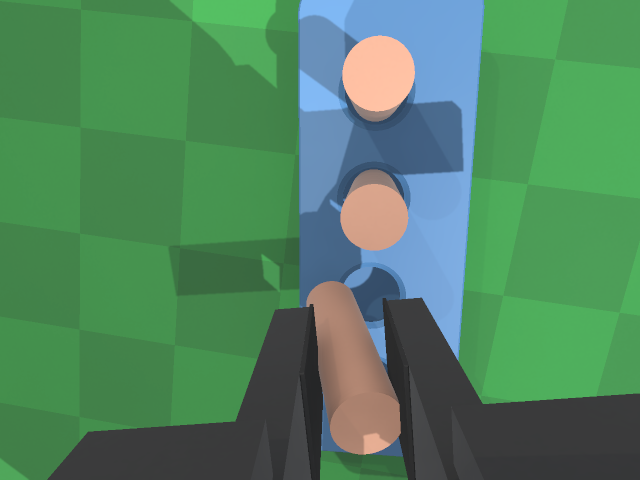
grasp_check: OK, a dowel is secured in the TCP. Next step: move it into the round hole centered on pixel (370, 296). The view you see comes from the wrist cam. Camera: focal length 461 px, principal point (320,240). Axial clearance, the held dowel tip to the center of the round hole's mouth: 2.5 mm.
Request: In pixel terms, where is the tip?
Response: (330,303)
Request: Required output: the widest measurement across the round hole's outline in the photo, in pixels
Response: 59
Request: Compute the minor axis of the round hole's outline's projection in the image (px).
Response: 55
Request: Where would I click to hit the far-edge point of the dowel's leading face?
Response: (327,325)
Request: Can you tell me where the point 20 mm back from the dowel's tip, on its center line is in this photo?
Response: (344,348)
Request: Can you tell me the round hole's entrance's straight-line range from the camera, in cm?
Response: 11.4 cm
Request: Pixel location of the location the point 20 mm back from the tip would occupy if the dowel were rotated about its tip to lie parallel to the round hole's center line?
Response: (321,337)
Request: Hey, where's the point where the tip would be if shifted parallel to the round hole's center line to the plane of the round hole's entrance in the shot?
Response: (331,300)
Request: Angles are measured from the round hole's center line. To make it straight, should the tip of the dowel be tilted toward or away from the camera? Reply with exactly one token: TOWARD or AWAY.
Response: AWAY
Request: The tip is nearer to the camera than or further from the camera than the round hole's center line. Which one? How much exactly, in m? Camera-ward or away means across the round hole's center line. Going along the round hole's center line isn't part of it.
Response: 0.0024 m further
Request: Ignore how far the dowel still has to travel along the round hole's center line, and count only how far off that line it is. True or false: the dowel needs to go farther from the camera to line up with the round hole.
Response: False
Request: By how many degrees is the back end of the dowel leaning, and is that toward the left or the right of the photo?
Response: 13°, toward the right.
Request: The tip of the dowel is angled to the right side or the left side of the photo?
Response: It is angled to the left side.
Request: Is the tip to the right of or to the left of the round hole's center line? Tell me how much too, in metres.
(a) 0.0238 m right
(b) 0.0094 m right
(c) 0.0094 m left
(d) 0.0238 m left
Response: c
